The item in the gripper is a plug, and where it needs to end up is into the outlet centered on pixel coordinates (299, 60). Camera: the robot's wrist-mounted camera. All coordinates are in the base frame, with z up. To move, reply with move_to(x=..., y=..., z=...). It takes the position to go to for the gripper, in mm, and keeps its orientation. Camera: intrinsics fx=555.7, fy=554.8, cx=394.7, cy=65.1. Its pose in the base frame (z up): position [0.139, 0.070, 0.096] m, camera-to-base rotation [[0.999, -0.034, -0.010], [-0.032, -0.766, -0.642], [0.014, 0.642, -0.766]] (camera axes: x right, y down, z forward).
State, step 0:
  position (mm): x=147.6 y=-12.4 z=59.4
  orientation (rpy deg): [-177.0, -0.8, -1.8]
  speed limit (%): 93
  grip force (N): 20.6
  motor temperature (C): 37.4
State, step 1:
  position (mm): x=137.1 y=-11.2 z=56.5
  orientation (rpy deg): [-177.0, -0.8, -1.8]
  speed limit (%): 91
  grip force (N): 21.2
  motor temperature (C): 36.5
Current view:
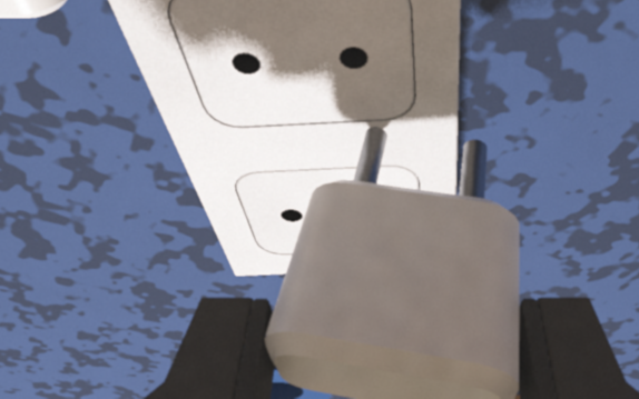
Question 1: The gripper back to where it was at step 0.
move_to(x=147.6, y=-12.4, z=59.4)
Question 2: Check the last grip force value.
21.2 N
